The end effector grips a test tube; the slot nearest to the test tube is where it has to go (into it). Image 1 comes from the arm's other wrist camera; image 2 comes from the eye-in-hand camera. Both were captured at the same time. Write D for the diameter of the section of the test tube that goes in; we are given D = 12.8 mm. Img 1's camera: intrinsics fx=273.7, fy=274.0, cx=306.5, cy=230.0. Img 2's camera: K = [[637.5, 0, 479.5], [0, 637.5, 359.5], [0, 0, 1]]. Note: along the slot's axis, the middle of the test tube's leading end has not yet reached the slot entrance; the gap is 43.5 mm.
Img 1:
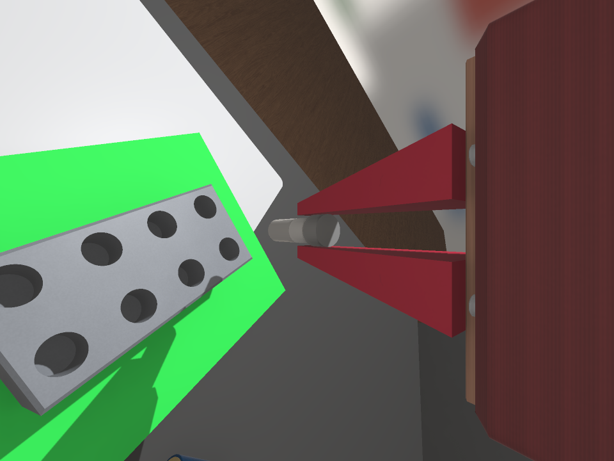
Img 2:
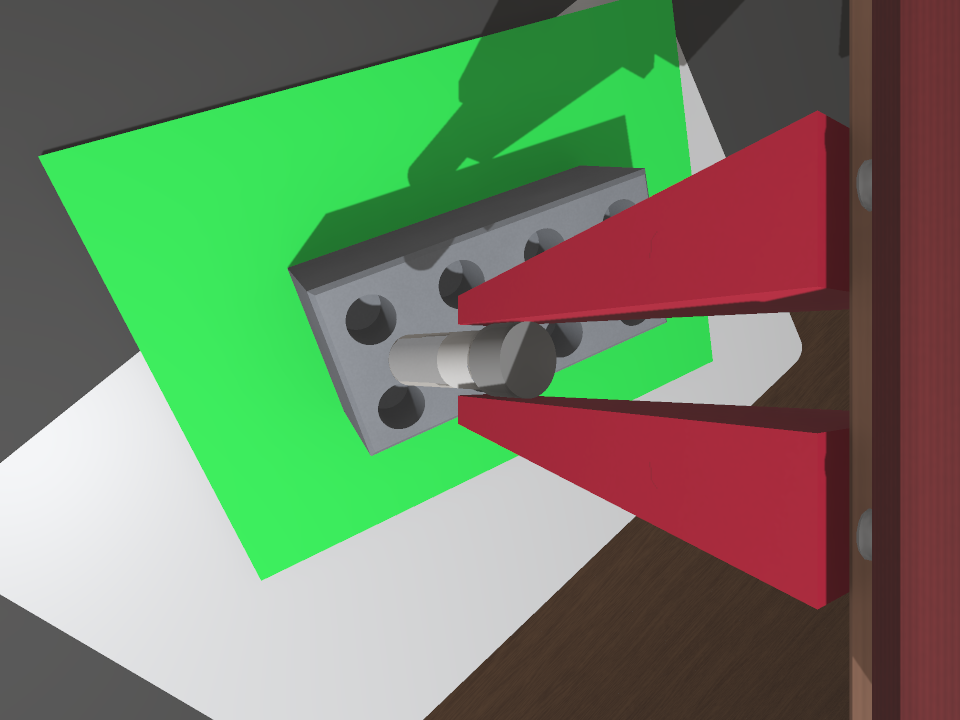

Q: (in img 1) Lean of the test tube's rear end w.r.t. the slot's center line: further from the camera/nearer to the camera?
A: Nearer

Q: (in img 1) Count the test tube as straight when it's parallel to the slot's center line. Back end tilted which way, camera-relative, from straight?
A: Toward the camera.

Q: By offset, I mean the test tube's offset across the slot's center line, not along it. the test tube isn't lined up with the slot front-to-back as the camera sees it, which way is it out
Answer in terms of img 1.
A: back, away from the camera

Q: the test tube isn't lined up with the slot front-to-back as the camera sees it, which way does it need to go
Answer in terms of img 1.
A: forward, toward the camera

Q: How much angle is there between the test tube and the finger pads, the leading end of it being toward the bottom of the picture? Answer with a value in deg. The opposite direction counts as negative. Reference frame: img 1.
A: 0

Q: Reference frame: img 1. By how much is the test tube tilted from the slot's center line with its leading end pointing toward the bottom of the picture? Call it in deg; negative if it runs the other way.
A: -12
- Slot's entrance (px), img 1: (229, 249)
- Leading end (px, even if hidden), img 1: (276, 230)
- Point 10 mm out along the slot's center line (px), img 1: (238, 245)
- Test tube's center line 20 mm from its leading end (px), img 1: (297, 230)
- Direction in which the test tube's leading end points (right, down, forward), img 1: [-0.63, 0.00, 0.78]
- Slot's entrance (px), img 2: (371, 320)
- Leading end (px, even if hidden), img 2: (408, 359)
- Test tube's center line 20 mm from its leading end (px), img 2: (456, 359)
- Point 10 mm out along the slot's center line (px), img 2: (380, 327)
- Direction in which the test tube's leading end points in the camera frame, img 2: [-0.63, 0.00, 0.78]
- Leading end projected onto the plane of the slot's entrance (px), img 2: (366, 319)
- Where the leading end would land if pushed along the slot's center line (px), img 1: (231, 249)
